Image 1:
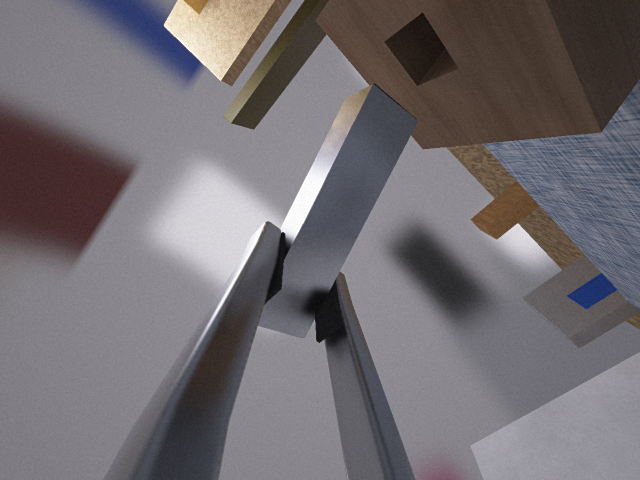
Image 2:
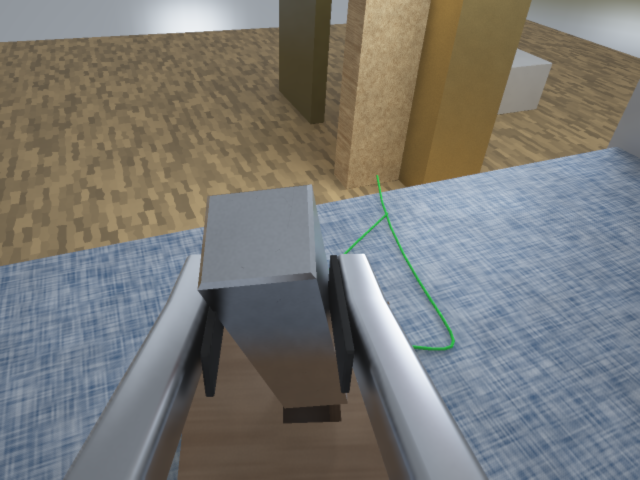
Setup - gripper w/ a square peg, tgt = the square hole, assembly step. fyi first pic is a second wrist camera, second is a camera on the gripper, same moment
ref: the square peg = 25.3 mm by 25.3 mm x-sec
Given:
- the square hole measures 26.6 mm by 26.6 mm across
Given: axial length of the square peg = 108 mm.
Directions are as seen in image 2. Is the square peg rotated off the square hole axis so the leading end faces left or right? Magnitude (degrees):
11 degrees right
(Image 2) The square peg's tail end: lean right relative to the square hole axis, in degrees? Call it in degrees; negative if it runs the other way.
-11
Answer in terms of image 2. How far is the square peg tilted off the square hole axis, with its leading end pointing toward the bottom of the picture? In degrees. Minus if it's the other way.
0
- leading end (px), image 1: [381, 107]
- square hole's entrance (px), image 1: [419, 54]
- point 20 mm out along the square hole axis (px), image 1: [393, 90]
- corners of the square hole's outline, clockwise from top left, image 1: [384, 41], [422, 12], [458, 68], [417, 85]
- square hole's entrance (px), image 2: [311, 392]
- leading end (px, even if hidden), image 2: [315, 375]
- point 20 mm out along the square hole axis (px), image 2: [313, 380]
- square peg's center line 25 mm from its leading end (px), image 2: [306, 355]
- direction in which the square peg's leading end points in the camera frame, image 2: [0.12, 0.54, 0.84]
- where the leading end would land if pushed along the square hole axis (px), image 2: [310, 393]
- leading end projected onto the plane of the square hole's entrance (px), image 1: [420, 54]
